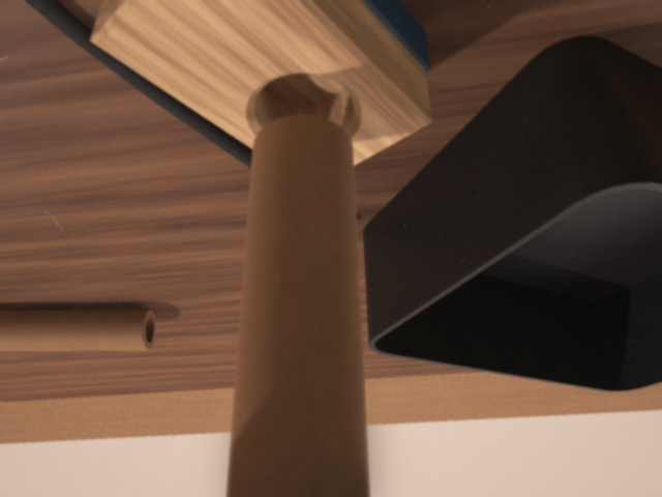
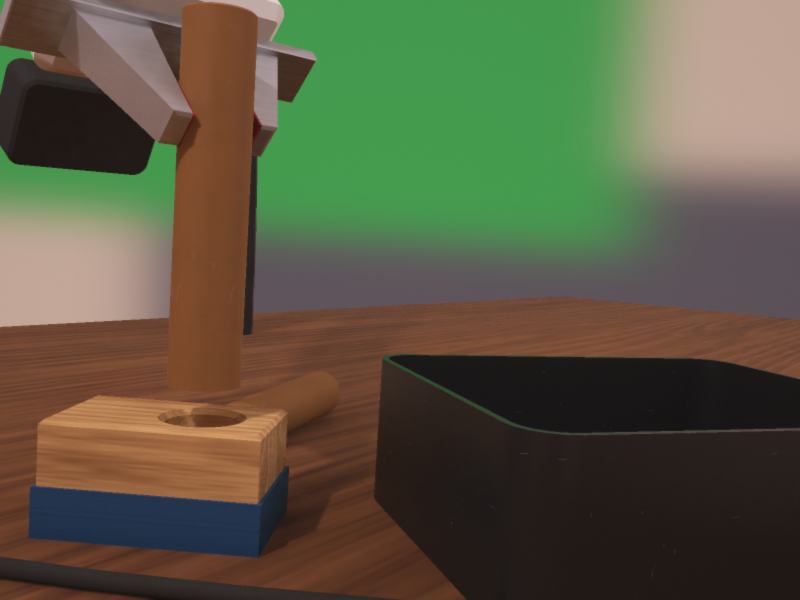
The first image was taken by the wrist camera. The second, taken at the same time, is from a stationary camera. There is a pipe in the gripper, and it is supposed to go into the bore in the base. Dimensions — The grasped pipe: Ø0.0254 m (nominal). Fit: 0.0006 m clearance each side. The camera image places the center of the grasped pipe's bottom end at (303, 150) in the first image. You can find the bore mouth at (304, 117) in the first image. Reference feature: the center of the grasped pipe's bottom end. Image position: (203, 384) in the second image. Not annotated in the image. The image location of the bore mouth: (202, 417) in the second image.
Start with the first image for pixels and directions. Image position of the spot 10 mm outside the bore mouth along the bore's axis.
(303, 146)

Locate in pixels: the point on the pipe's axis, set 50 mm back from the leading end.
(300, 335)

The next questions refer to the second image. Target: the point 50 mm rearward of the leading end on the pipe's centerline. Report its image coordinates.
(210, 243)

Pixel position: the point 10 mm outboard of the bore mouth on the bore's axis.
(204, 389)

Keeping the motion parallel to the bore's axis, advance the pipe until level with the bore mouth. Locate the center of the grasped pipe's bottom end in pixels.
(202, 417)

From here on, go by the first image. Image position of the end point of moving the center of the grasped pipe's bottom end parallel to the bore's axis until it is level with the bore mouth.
(303, 117)

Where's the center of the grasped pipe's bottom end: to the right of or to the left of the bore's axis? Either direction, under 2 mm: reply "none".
none
